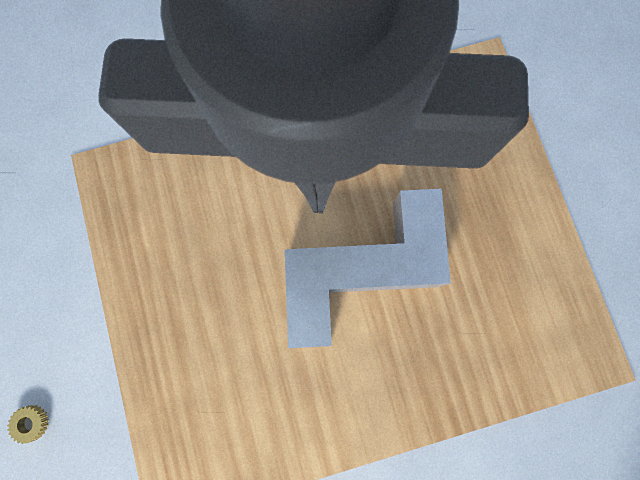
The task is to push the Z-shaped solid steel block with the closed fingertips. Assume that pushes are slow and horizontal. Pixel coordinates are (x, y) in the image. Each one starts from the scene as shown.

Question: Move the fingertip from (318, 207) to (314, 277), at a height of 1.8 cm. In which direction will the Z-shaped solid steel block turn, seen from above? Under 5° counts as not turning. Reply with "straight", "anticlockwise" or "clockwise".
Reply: anticlockwise

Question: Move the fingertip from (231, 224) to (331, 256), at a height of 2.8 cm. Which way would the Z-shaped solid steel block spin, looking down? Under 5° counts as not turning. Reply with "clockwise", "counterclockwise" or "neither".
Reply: counterclockwise

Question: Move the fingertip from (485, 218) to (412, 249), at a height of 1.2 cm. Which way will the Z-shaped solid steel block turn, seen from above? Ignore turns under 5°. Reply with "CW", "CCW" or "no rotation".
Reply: no rotation

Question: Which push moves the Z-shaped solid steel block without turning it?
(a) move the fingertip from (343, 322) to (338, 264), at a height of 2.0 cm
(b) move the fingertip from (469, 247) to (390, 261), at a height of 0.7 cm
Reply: (b)

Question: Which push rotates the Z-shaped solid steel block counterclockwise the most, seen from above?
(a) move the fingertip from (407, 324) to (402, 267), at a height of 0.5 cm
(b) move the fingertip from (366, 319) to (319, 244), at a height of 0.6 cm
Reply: (a)
